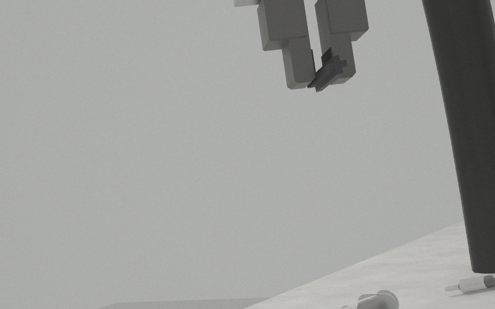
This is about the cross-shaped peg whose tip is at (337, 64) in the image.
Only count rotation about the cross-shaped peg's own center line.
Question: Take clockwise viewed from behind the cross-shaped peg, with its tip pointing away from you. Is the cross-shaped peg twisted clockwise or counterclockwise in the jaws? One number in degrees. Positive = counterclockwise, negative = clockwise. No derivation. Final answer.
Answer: -6

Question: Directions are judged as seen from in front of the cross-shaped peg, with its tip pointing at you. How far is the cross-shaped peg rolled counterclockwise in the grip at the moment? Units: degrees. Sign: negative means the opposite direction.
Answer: 6
